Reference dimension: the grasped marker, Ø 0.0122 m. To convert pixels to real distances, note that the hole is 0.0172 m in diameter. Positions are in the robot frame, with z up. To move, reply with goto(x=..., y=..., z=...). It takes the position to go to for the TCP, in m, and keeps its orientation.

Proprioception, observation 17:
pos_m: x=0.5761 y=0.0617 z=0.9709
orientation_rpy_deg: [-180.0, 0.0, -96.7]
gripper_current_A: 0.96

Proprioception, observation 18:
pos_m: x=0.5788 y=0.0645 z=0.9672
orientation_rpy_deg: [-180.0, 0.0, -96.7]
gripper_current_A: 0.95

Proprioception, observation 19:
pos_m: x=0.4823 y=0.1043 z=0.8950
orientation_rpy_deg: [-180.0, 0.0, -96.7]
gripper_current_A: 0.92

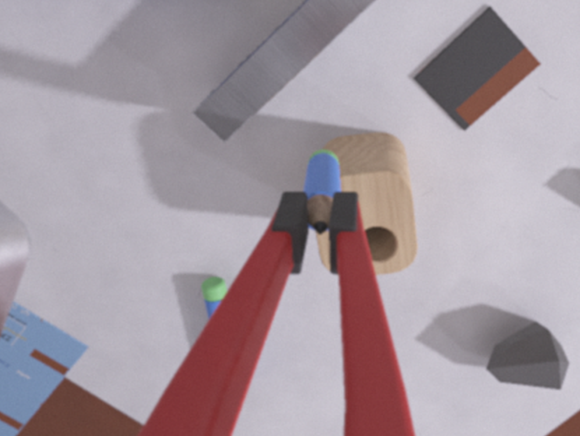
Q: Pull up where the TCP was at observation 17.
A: x=0.5761 y=0.0617 z=0.9709
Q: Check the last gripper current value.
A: 0.92 A
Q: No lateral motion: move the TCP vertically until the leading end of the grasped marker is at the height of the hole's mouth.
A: goto(x=0.4823, y=0.1043, z=0.8913)
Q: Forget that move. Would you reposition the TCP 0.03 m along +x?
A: goto(x=0.5123, y=0.1043, z=0.8950)
